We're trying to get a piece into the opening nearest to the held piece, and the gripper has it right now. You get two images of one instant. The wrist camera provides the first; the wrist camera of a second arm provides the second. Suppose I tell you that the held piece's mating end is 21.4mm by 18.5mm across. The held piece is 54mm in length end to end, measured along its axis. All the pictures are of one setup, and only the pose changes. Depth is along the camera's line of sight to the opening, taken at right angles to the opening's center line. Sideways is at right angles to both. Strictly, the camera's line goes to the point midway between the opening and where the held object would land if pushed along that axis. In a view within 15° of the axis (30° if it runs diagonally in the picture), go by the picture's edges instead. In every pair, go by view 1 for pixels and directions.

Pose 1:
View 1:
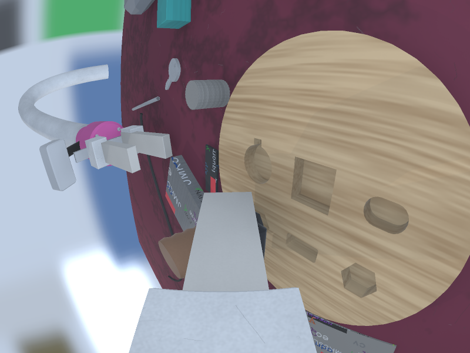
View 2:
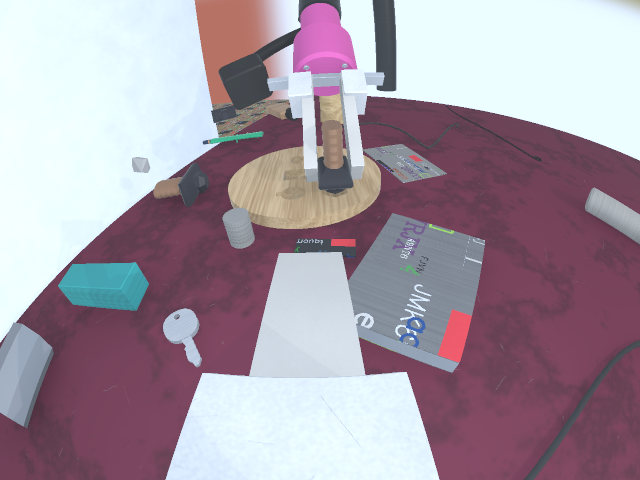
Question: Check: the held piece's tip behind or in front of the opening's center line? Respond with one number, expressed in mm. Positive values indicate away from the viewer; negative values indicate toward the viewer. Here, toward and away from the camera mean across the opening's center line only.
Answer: -0.1
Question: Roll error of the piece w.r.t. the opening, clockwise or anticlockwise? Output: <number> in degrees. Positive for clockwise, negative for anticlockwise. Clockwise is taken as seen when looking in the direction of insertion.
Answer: 0.0
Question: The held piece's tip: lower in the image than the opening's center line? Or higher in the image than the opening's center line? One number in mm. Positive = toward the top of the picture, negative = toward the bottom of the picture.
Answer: -0.1

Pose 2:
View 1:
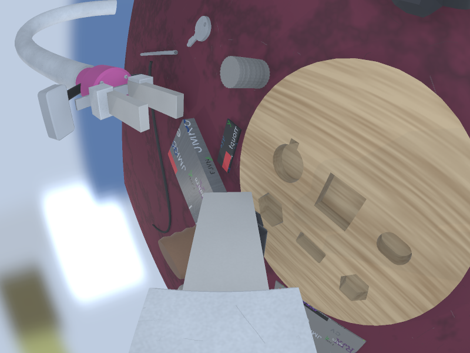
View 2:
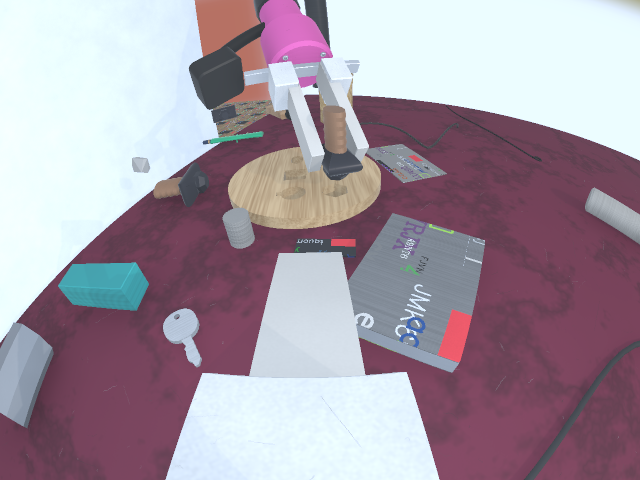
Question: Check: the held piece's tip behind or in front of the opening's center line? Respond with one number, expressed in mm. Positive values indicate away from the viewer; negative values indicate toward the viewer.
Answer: 1.6
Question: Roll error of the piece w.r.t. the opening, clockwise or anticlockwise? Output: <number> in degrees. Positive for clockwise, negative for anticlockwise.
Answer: -13.7
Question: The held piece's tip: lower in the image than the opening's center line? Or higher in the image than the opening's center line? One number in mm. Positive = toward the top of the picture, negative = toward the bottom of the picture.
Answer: -1.1

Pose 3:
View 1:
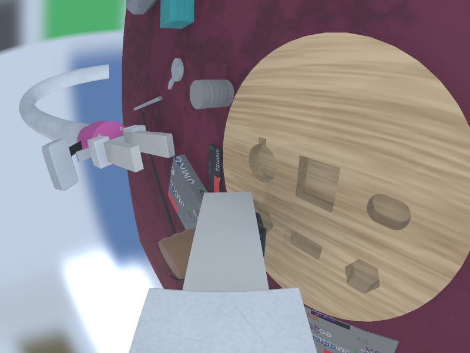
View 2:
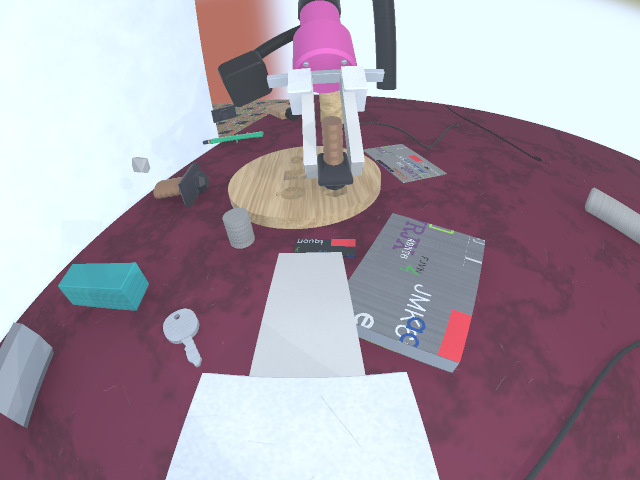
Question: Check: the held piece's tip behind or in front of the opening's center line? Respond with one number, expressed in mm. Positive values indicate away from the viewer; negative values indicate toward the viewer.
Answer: 0.0
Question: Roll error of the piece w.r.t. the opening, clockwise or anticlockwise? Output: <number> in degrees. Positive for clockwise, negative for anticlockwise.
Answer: 0.0
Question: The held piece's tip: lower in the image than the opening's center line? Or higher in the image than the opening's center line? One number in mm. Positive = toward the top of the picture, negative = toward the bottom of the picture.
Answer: 0.0

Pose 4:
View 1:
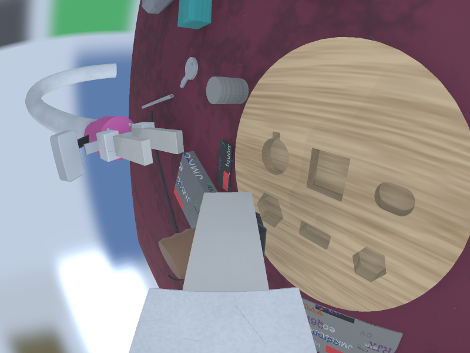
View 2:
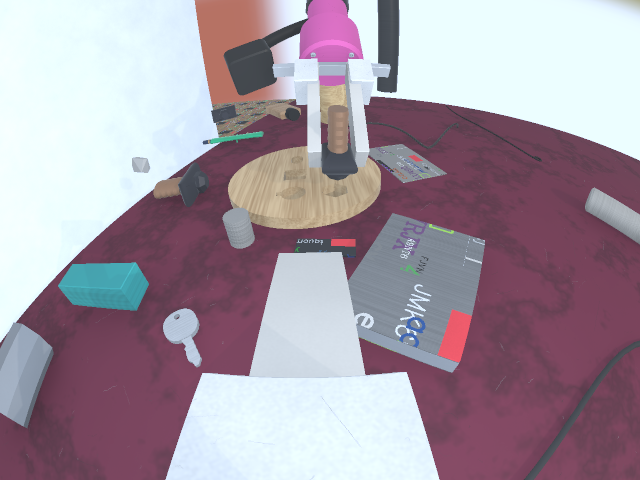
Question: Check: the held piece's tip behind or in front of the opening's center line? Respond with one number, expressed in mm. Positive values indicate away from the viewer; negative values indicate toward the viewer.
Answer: 1.1
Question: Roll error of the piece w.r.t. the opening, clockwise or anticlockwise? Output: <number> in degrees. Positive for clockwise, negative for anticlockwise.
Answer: 0.0
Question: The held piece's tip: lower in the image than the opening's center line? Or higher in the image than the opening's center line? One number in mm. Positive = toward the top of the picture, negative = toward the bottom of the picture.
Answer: -2.0
